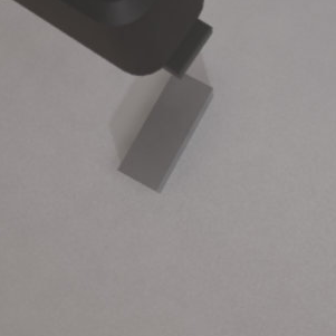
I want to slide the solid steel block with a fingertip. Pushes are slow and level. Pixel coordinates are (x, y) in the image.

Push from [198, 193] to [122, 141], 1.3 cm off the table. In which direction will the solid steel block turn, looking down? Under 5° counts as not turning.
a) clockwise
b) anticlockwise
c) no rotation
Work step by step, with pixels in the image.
In the image, it goes mostly left.
The center of mass is at [167, 131].
The push's line passes below the center of mass.
Pushing left, below the center of mass, turns it clockwise.
Answer: a
